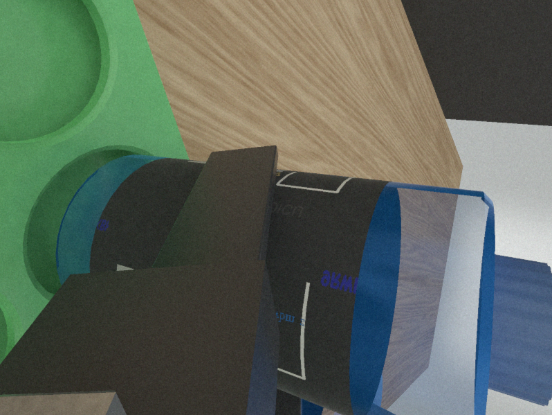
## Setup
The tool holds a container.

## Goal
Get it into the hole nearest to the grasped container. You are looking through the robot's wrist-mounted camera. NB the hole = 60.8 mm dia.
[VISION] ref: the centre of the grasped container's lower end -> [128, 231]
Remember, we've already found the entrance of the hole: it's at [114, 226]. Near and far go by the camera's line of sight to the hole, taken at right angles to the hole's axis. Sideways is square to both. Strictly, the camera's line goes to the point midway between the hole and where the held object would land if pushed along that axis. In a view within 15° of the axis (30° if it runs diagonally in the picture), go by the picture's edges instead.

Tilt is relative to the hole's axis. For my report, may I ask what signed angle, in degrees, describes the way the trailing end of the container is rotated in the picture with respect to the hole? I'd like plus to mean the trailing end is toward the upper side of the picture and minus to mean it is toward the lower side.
+5°
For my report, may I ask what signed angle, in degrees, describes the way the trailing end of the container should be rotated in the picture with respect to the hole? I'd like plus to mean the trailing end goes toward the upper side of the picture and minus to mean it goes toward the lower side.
-5°
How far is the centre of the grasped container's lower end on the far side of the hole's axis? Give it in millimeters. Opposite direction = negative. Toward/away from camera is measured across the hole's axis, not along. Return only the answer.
0
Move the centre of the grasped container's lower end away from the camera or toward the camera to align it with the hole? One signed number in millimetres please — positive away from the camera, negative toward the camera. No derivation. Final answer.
0
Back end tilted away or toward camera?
away
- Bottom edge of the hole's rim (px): [74, 303]
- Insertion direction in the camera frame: [-0.83, -0.12, 0.55]
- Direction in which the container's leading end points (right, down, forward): [-0.89, -0.07, 0.45]
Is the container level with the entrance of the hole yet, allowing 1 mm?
No
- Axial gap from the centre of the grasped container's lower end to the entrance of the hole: 8 mm
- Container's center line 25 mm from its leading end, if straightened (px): [171, 248]
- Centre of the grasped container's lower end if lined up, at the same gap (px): [127, 231]
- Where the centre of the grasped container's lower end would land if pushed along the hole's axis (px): [115, 226]
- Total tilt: 7 degrees
